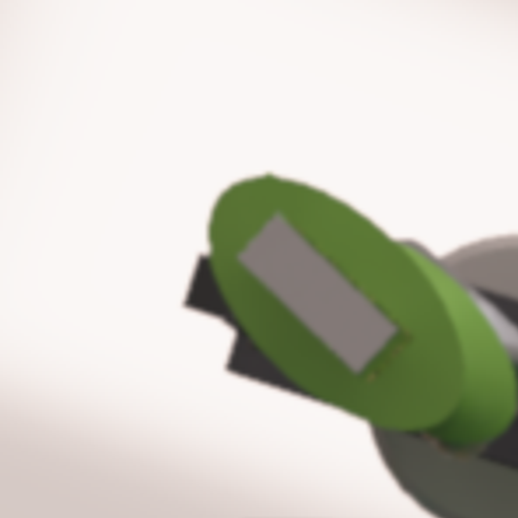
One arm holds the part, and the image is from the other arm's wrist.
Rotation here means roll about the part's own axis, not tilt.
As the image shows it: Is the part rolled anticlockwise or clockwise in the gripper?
Clockwise
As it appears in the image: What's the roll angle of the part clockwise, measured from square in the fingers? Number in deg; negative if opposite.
+25
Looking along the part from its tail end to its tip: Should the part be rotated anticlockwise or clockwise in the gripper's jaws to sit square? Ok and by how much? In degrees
25° clockwise
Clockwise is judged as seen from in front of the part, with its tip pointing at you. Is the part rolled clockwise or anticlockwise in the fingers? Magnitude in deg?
25° clockwise
